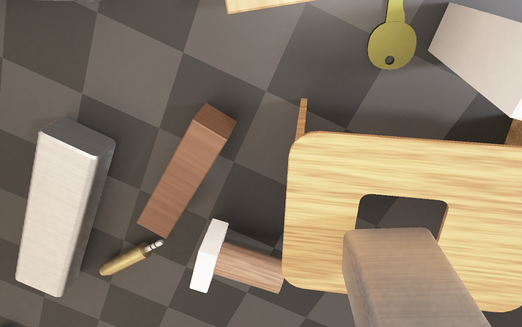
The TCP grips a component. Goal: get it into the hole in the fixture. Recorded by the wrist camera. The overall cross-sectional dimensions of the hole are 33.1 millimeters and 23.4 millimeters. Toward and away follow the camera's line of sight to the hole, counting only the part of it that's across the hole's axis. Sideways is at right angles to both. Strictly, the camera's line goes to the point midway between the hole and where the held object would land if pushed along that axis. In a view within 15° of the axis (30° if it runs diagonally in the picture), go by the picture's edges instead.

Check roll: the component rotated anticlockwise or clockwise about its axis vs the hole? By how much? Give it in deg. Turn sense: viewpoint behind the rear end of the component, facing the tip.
Anticlockwise, 4°

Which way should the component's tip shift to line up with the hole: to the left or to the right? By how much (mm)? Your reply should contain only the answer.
Right, 8.3 mm

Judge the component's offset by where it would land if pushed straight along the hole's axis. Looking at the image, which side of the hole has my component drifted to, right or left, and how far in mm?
Left, 8.3 mm

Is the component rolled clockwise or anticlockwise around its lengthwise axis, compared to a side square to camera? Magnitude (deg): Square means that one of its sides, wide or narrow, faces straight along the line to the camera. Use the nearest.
Clockwise, 23°

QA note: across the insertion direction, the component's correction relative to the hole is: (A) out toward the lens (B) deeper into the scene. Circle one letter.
A

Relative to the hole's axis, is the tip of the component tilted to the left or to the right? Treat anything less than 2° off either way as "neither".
Left

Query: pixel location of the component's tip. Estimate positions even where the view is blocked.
(384, 250)

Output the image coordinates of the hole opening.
(399, 221)

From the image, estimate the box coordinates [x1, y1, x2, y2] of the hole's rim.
[352, 192, 451, 249]

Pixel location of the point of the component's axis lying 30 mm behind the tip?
(410, 312)

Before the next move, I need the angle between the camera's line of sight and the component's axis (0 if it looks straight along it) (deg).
41°

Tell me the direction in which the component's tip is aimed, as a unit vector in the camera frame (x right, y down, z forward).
[0.02, -0.43, 0.90]

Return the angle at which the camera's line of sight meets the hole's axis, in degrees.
38°

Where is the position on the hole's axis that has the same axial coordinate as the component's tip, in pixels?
(403, 234)

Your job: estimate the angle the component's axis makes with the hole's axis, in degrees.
7°
